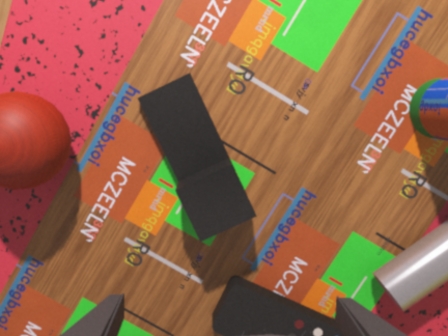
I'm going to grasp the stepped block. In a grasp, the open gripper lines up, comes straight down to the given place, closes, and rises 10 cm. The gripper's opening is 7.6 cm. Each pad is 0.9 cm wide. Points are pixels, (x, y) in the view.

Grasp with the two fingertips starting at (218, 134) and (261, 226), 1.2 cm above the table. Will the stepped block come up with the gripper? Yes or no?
Yes
